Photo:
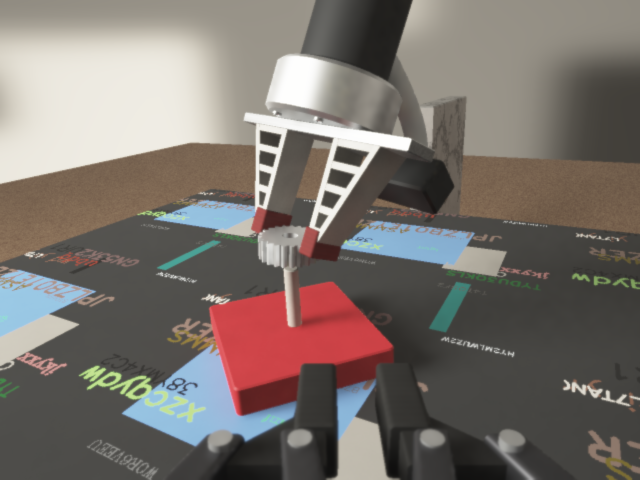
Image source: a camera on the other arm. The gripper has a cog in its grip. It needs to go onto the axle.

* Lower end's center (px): (289, 255)
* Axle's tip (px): (290, 268)
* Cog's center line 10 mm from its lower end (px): (290, 239)
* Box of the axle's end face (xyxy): [284, 265, 297, 270]
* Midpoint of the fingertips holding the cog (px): (291, 244)
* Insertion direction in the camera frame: [0.04, 0.94, 0.34]
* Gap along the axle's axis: 8 mm
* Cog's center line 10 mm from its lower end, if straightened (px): (288, 239)
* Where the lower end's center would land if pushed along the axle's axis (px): (290, 268)
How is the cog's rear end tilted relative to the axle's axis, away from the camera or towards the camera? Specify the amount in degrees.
0°
